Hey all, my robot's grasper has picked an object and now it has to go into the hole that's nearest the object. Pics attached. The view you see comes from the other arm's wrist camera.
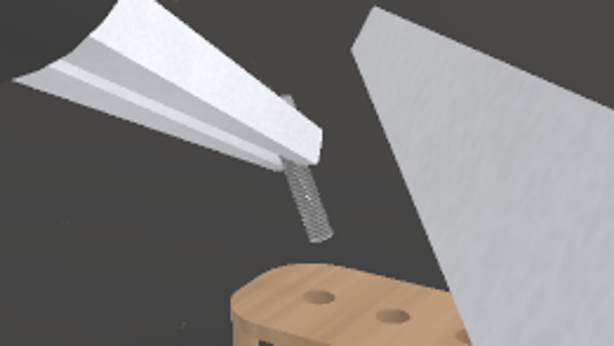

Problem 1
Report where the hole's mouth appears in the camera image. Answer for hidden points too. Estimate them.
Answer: (318, 297)
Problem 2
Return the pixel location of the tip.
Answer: (321, 238)
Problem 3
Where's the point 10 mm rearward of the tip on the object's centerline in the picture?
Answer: (304, 190)
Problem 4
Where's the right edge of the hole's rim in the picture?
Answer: (335, 297)
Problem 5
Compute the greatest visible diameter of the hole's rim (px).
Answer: 33 px
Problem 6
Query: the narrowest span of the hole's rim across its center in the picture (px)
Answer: 14 px
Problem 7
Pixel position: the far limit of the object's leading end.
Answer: (322, 234)
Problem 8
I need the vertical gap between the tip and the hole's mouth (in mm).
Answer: 12.6 mm
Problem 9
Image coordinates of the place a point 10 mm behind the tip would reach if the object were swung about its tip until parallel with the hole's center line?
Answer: (322, 189)
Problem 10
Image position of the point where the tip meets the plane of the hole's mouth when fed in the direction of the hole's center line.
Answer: (321, 297)
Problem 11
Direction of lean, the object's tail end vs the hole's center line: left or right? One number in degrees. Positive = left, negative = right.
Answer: 20
